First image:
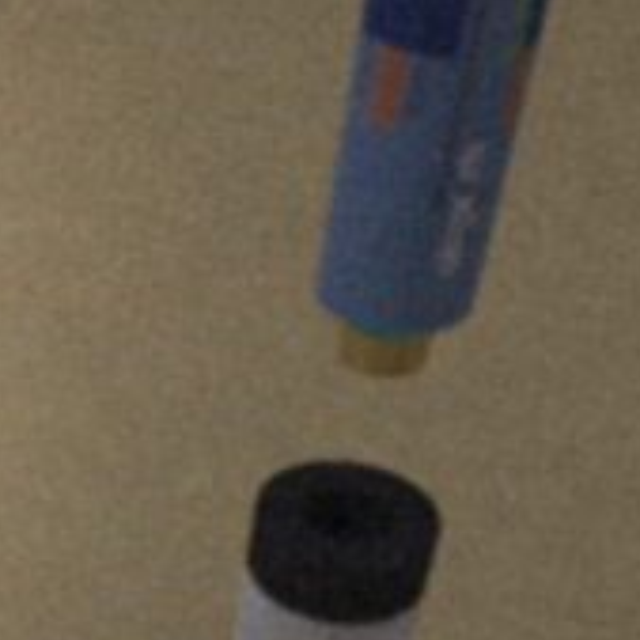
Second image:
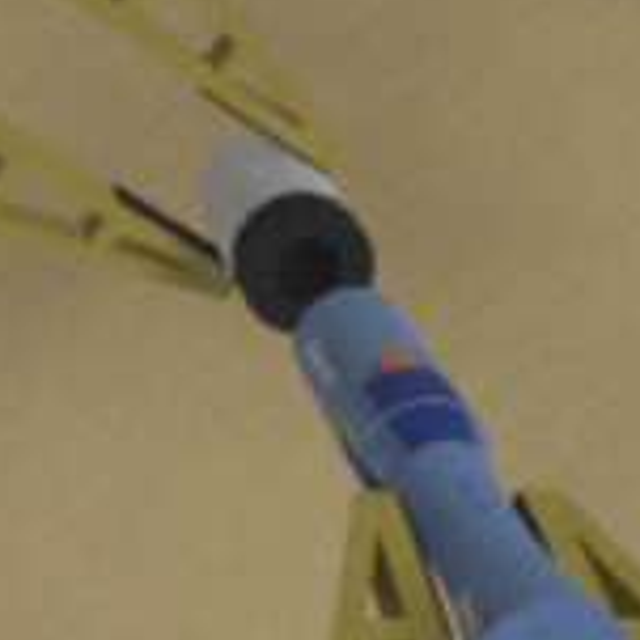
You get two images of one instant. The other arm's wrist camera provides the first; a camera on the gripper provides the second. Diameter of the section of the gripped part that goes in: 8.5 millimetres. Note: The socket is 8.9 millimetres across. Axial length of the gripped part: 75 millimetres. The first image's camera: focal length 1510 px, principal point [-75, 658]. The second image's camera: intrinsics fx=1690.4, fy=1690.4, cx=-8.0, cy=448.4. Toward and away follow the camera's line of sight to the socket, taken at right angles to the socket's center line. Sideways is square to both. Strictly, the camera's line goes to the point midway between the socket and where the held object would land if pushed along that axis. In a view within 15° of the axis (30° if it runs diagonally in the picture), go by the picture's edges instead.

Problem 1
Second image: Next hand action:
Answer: It's lined up and straight, so guide it straight in.

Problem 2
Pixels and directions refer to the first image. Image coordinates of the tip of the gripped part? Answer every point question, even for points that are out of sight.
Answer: [381, 354]

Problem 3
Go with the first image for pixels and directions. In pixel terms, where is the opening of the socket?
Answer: [347, 512]

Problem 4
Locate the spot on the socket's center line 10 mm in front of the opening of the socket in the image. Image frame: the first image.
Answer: [365, 426]

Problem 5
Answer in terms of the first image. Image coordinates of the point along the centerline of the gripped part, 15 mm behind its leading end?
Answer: [414, 196]

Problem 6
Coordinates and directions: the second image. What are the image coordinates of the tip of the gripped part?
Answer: [338, 322]

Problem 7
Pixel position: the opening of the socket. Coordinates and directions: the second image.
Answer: [307, 272]

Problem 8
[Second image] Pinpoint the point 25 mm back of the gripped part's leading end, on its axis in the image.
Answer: [391, 409]

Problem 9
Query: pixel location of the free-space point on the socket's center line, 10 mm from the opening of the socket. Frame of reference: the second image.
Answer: [324, 300]

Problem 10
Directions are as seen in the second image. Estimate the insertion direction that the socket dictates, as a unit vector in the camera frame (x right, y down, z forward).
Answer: [-0.05, -0.44, 0.90]

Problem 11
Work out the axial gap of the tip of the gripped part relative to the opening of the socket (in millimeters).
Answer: 17.7

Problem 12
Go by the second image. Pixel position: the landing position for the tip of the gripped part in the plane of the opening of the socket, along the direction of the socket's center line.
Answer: [306, 272]

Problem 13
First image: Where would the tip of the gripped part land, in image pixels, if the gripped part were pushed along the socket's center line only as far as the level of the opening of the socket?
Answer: [348, 513]
